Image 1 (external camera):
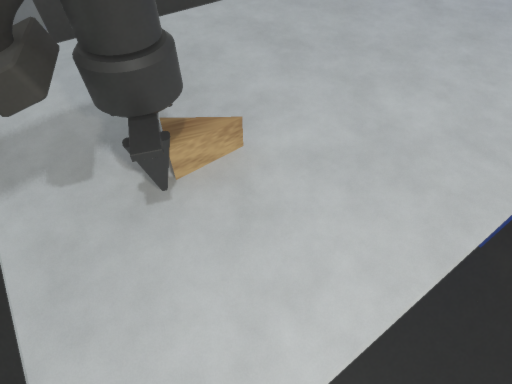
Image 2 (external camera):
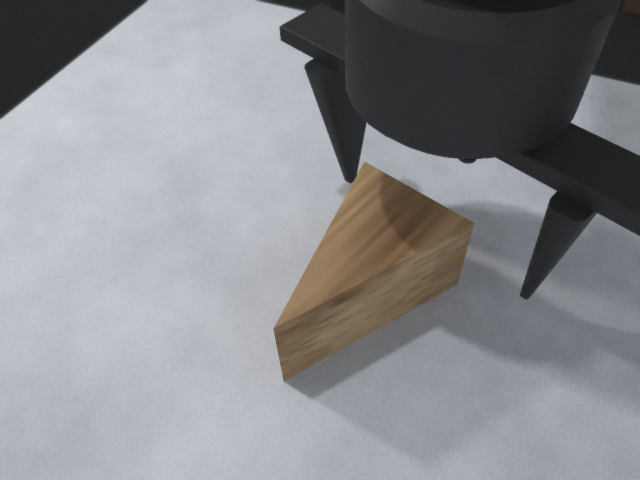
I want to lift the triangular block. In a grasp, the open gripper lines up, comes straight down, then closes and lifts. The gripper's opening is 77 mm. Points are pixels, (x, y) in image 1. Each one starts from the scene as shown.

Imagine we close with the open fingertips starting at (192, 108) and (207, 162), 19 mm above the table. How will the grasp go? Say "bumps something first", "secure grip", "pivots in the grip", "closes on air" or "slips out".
secure grip

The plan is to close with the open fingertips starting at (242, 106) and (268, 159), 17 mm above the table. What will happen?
The fingers miss it, and close on air.

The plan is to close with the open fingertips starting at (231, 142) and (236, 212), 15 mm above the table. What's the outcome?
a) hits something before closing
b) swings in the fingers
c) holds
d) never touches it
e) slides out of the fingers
a

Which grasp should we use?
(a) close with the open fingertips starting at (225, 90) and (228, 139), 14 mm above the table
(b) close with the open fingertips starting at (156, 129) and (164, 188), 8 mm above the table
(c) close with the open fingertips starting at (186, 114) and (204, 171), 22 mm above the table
(c)

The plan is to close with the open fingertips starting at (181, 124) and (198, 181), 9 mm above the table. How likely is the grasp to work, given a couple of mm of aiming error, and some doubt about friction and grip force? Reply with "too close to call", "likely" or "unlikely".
likely
